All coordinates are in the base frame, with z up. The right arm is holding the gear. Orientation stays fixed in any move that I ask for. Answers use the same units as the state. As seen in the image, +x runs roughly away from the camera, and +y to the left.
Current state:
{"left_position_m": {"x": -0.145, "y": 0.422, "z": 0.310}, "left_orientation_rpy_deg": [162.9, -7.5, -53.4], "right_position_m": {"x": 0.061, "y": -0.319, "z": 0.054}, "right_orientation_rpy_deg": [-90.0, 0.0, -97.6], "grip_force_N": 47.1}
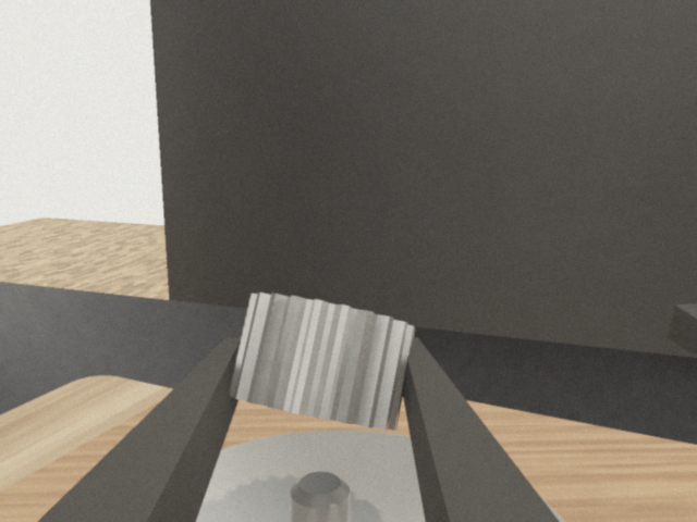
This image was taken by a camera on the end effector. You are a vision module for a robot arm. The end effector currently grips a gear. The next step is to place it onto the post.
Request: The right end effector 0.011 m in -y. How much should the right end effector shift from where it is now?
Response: {"x": 0.000, "y": -0.011, "z": 0.000}

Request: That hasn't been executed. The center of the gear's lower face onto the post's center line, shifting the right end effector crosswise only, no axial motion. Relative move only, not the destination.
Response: {"x": -0.002, "y": -0.001, "z": 0.000}
